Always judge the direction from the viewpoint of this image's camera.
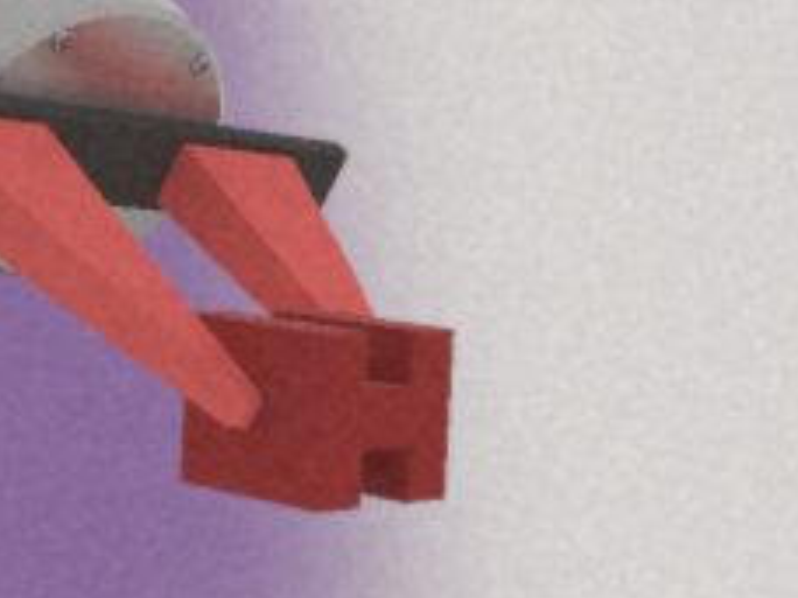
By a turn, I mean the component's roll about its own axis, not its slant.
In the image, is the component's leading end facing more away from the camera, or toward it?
toward
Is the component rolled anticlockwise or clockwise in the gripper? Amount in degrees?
anticlockwise, 4°
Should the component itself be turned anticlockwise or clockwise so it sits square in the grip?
clockwise
